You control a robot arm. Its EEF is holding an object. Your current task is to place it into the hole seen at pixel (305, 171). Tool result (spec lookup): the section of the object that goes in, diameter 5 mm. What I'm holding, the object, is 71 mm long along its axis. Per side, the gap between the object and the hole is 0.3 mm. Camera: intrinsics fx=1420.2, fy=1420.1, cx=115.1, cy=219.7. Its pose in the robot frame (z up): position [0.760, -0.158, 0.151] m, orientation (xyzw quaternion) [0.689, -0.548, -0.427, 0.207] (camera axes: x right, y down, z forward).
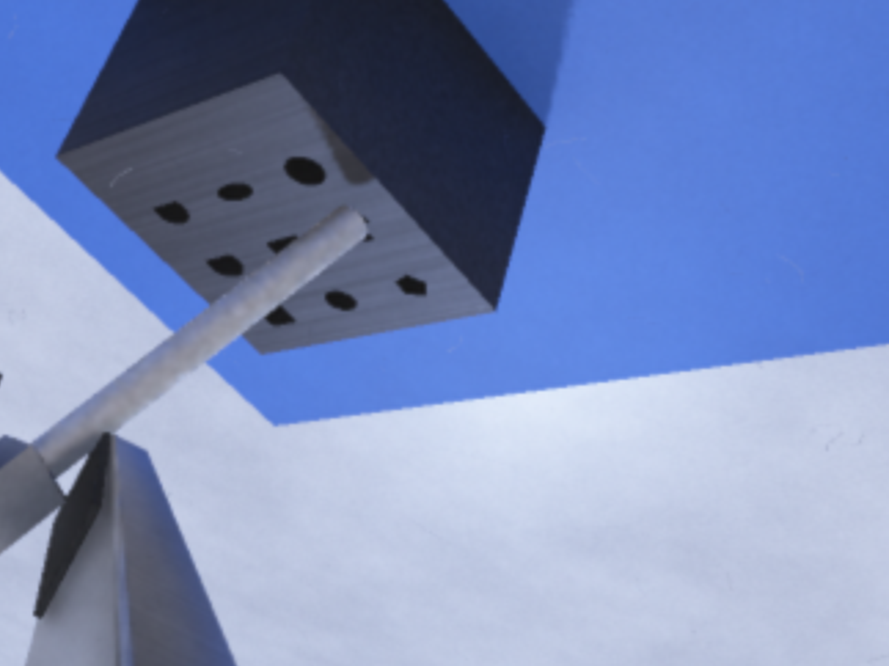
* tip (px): (354, 219)
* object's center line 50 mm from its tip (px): (45, 459)
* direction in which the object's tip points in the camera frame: [0.76, -0.54, 0.37]
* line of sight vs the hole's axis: 52 degrees
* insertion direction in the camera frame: [0.36, -0.75, 0.55]
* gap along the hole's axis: 3.7 mm
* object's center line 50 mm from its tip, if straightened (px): (227, 575)
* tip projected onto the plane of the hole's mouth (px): (362, 198)
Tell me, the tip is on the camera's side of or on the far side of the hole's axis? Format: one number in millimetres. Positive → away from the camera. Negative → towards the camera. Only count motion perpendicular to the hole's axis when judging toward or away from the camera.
1.2
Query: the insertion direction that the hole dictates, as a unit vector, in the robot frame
[0.00, 0.00, -1.00]
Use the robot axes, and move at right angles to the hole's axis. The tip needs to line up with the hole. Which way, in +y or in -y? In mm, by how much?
+y, 7.8 mm
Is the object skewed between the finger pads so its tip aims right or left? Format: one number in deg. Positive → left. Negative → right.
-26
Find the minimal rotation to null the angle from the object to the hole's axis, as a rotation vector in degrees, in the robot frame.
[28, 2, 0]
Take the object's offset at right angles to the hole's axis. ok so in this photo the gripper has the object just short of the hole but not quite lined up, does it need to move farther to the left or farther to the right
farther to the left
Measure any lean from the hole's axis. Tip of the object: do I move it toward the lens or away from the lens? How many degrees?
Away from the lens, 4°
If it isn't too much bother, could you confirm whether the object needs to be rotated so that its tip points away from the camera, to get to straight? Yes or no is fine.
Yes
